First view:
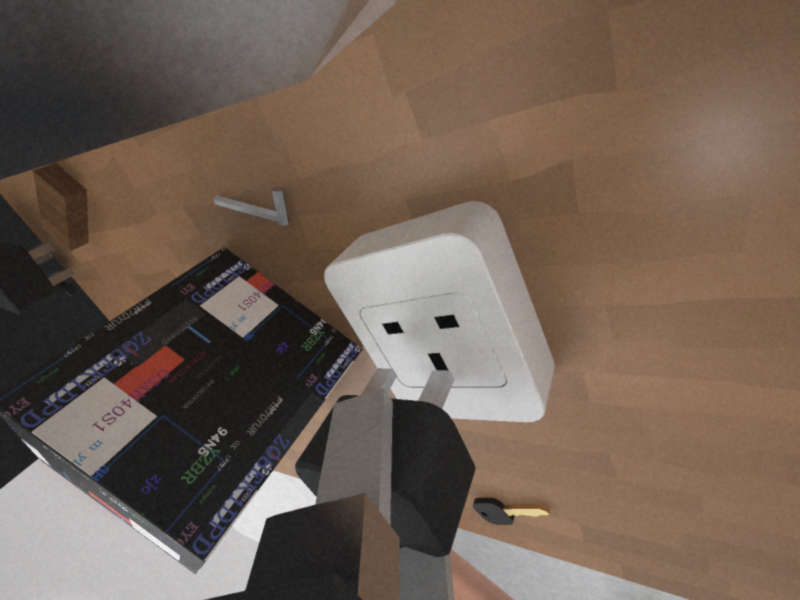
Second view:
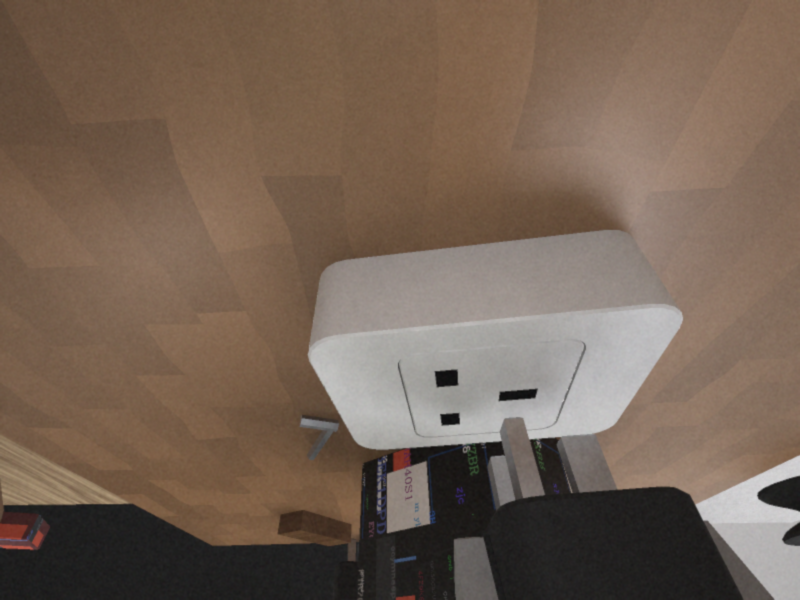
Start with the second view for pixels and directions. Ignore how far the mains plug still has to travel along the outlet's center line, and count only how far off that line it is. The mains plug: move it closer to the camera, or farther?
Closer
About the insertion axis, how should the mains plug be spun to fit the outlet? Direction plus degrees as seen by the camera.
CCW 5°
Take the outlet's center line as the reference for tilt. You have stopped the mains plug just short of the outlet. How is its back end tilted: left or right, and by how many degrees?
Right, 2°
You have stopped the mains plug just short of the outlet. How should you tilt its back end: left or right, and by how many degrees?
Left, 2°
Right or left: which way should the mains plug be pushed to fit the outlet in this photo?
It should be pushed to the left.
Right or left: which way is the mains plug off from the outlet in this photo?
It's off to the right.
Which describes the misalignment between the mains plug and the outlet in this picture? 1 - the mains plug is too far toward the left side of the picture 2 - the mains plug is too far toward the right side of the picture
2
